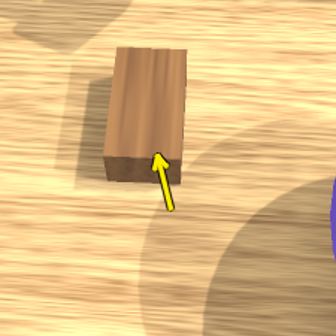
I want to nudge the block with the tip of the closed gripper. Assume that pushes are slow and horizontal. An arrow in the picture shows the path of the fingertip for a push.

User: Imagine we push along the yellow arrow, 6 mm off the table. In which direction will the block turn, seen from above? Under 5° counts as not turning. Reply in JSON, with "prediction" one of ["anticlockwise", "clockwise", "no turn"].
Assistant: {"prediction": "no turn"}
